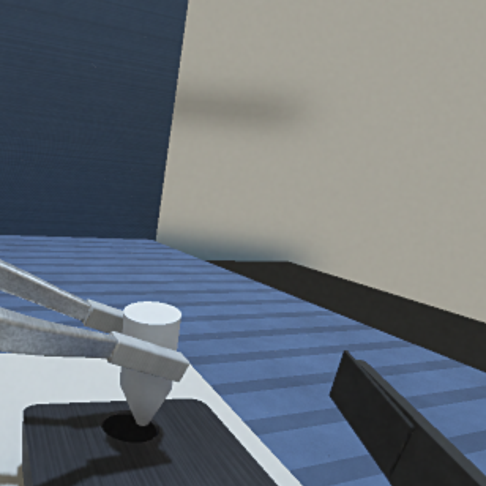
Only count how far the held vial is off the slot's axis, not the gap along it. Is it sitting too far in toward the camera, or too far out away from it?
Too far out away from it
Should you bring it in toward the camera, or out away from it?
In toward the camera
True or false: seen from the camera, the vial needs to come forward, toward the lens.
True
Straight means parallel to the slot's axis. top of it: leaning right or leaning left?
left
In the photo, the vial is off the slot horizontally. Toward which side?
The right side
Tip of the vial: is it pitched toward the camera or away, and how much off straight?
Away, 6°
